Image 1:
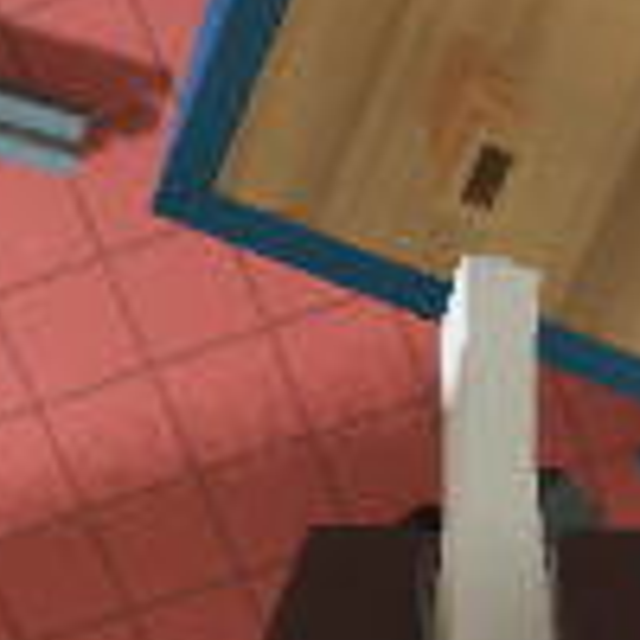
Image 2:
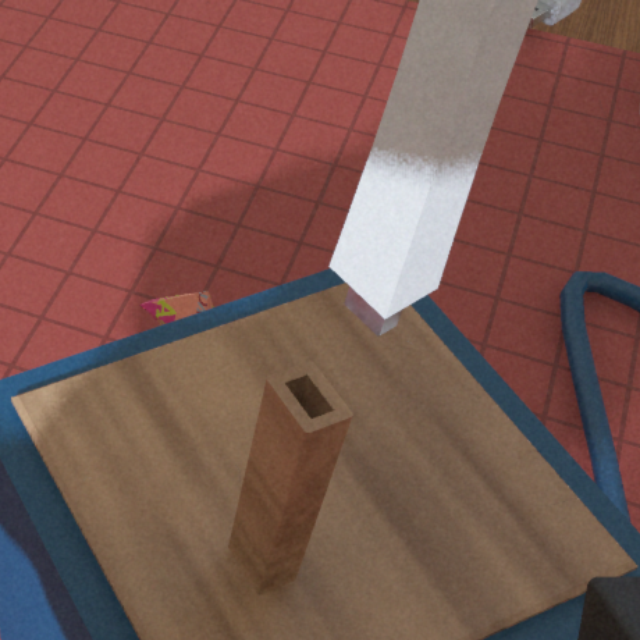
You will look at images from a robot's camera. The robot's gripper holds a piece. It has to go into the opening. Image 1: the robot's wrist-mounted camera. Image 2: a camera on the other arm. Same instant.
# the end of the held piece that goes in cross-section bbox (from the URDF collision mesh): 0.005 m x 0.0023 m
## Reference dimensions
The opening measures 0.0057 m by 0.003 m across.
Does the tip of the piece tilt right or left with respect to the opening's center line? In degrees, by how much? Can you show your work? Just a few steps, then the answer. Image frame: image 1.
Tip at (489, 280)
50 mm back along its center line: (488, 571)
If it were straight, that would be at (541, 547)
The difference has a component of 56.6 px left
At about 15.85 px/mm, that's 56.6 / 15.85 = 3.6 mm
Its back end leans asin(3.6 / 50) = 4° that way, so its tip points right
Final answer: Right, 4°
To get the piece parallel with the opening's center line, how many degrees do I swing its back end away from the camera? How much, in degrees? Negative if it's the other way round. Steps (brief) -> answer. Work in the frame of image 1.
If it were straight, the piece would be seen about 20° from end-on
It's seen about 22° from end-on
Its back end leans 22 - 20 = 2° away from the camera, so its tip points toward the camera
Final answer: -2
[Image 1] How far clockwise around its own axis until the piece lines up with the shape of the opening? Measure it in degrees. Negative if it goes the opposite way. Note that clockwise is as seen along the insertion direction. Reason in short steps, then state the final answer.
Across its tip, its midline runs from (477, 276) to (502, 283)
Matched to the opening, that would run from (477, 275) to (502, 285)
So it's rolled about 9° counterclockwise
Final answer: 9
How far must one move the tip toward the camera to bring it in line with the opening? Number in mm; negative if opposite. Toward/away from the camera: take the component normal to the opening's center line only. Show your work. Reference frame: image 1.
Image 1: tip at (489, 280), opening at (487, 177)
Image 2: tip at (369, 315), opening at (309, 396)
Let g be the gap along the axis, d the offset away from image 1's camera, and s the offset to the right in image 1
s ≈ -1.6 mm
In image 1 it looks 8.5 mm out along the axis: 0.3 g + 0.95 d + 0.01 s = 8.5
In image 2 it looks 8.9 mm out along the axis: 0.66 g - 0.15 d + 0.73 s = 8.9
Solving: g = 16.1 mm, d = 3.9 mm
Final answer: 3.9
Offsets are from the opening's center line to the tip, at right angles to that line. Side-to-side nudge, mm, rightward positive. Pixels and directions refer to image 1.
1.6 mm
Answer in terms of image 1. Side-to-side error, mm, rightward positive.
-1.6 mm
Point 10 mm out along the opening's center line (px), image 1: (494, 211)
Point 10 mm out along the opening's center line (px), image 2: (326, 334)
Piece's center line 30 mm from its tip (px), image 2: (462, 45)
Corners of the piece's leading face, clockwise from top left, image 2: (343, 304), (361, 294), (395, 327), (378, 337)
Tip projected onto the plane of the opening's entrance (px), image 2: (335, 419)
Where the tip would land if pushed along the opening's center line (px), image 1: (478, 220)
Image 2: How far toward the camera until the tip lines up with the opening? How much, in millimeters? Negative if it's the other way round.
-2.3
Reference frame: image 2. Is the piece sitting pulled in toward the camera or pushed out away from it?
Pulled in toward the camera, 2.3 mm.
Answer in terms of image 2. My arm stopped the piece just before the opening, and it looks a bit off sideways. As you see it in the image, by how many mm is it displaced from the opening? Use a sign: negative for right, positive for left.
-3.5 mm
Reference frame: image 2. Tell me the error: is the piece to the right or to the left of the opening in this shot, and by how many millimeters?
To the right, 3.5 millimeters
